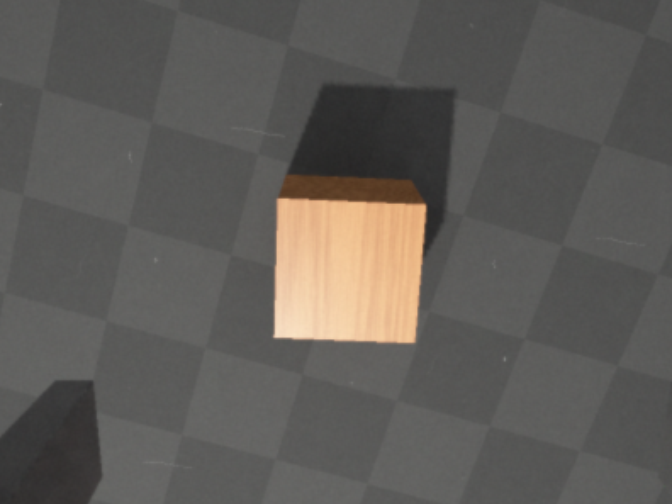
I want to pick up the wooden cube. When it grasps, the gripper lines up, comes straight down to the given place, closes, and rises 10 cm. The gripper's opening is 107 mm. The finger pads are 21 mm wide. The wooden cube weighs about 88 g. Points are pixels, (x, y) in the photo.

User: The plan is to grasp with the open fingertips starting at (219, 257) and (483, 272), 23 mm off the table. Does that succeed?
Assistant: Yes.
